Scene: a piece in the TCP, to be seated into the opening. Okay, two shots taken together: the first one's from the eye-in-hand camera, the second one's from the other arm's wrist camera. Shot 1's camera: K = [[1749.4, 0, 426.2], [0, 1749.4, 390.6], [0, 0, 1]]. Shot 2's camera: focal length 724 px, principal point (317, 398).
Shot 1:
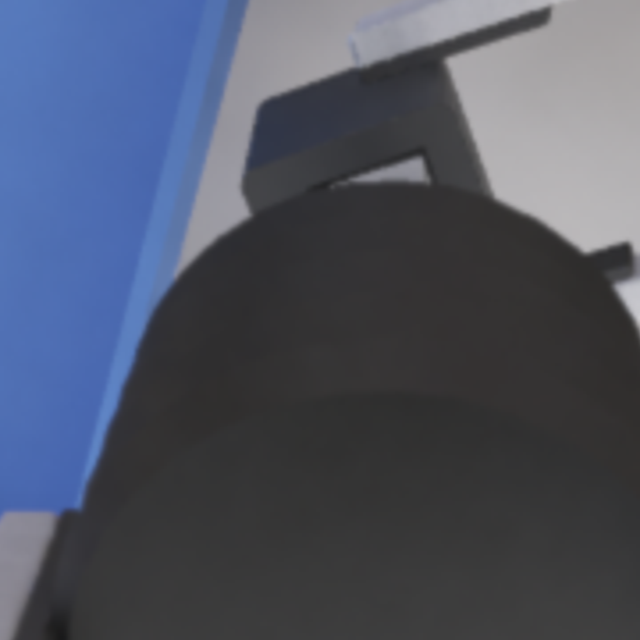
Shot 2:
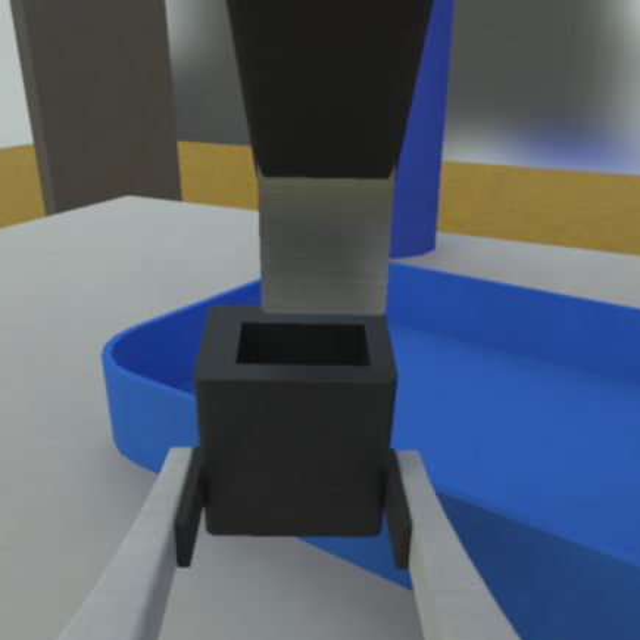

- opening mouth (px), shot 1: (397, 252)
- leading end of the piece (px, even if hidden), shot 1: (398, 249)
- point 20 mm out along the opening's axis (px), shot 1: (402, 321)
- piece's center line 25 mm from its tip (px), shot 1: (395, 349)
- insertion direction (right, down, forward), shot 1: [-0.04, -0.39, 0.92]
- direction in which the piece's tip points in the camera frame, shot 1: [-0.01, -0.42, 0.91]
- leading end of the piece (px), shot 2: (323, 299)
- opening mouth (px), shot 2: (303, 343)
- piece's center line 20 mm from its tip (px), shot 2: (326, 156)
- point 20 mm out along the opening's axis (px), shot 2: (305, 213)
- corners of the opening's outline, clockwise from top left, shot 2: (241, 322), (364, 324), (370, 366), (235, 364)
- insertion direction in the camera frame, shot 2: [-0.03, 0.83, 0.56]
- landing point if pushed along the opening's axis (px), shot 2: (321, 346)
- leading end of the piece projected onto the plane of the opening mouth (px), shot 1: (396, 225)
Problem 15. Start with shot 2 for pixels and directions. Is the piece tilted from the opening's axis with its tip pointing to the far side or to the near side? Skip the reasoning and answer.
near side
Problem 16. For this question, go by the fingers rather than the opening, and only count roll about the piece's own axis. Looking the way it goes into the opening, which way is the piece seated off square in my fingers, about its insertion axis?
Counterclockwise
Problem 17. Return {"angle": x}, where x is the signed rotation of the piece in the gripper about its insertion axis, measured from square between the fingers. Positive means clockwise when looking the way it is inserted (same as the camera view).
{"angle": -20}
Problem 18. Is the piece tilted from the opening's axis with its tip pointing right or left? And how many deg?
right, 1°
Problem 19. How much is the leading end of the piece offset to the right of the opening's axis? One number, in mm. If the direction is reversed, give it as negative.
+2.8
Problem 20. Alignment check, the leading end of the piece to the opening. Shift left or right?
left
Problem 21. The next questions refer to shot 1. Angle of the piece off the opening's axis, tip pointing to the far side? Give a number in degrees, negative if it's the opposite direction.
-1
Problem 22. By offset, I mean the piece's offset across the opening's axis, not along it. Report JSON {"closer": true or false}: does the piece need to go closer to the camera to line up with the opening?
{"closer": false}
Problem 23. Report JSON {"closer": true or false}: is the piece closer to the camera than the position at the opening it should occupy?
{"closer": true}
